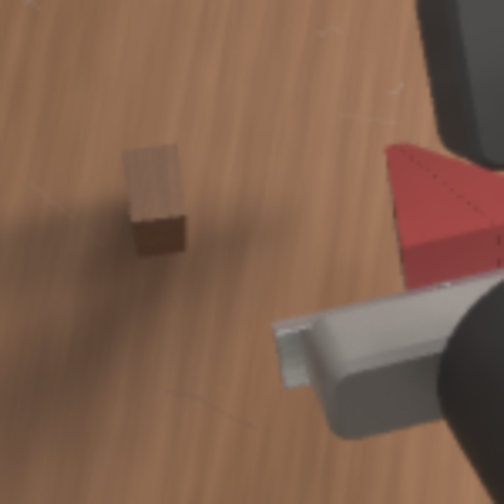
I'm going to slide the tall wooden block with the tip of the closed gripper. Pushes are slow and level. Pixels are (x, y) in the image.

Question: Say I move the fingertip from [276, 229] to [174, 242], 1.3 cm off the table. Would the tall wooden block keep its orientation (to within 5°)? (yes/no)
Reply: no
